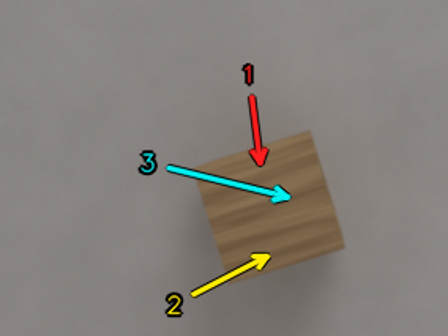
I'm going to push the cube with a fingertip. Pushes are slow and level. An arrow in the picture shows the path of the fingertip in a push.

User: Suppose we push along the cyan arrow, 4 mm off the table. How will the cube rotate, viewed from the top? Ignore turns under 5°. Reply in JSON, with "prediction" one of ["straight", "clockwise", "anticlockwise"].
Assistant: {"prediction": "clockwise"}
